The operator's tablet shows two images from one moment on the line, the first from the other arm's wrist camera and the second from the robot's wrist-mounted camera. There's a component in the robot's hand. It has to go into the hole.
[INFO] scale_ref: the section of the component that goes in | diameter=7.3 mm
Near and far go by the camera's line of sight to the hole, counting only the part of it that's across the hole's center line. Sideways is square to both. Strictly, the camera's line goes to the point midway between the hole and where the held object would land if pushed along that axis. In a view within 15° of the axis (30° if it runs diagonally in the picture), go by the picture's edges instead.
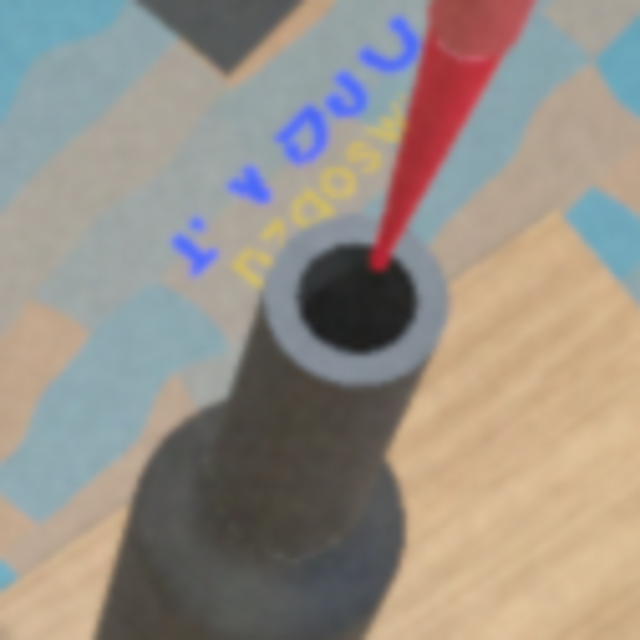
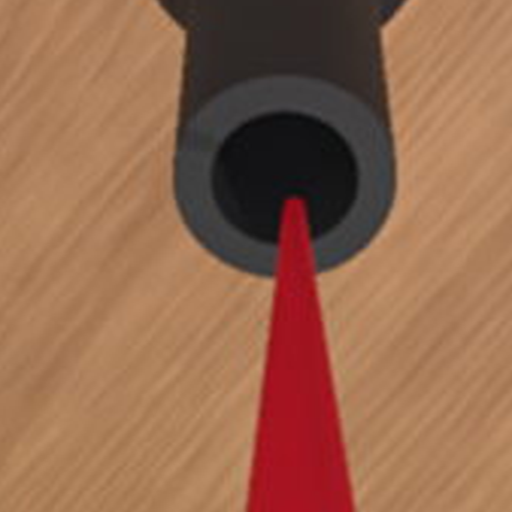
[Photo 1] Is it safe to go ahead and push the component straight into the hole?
Yes. It's lined up and straight, so slide it straight in.
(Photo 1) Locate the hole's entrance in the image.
(357, 298)
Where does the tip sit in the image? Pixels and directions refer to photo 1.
(378, 262)
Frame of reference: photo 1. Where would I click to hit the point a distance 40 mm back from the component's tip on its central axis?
(464, 44)
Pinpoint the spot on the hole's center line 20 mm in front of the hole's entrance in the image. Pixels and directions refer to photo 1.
(395, 200)
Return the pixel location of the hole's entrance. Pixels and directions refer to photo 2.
(284, 179)
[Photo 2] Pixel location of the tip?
(294, 206)
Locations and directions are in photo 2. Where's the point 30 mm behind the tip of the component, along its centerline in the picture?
(298, 431)
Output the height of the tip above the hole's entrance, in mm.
6 mm
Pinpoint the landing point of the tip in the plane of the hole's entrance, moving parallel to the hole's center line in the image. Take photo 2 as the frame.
(293, 168)
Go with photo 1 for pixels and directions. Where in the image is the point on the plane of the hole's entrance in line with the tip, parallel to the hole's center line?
(366, 292)
